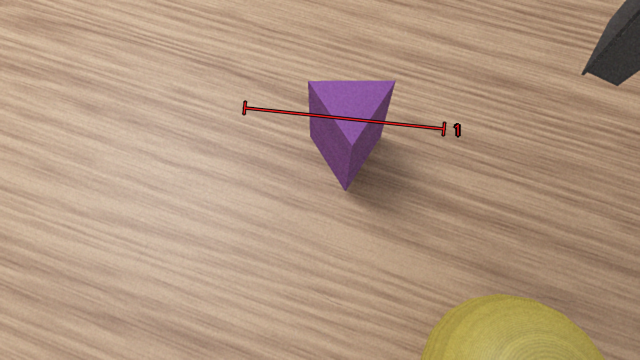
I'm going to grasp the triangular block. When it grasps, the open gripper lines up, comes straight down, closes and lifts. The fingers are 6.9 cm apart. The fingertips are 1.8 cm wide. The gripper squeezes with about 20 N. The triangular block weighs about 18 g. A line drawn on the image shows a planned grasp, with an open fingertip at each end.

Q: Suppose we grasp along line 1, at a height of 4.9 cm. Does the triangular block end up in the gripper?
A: No

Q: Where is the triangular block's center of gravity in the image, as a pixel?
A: [348, 130]
